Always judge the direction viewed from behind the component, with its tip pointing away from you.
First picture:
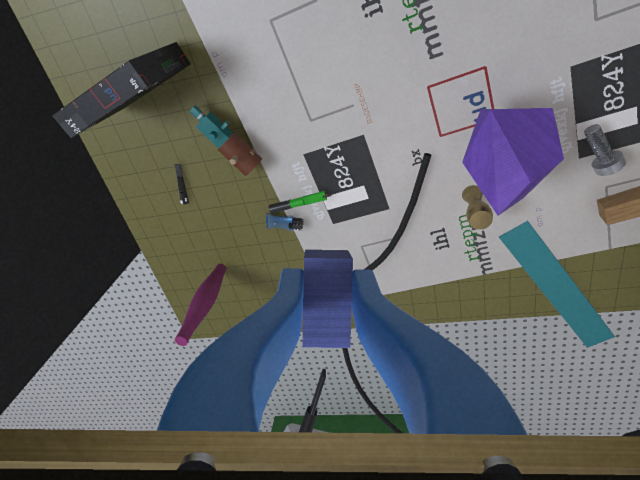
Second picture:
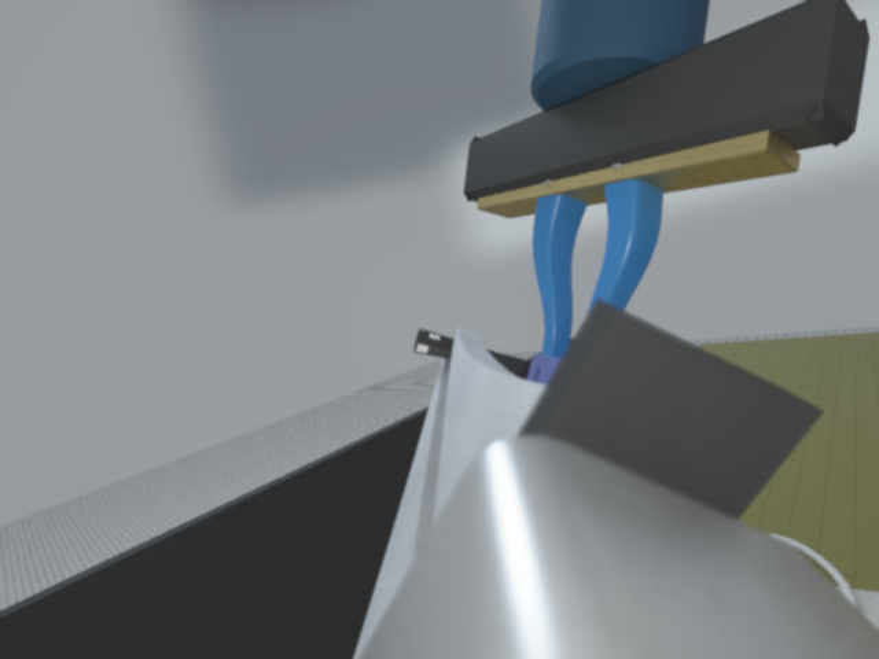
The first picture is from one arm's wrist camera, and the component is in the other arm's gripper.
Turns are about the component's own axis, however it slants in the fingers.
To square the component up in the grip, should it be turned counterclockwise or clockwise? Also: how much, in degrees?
21° clockwise
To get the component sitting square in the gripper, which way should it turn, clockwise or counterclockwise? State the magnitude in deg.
21° clockwise
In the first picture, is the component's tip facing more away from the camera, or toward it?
Toward
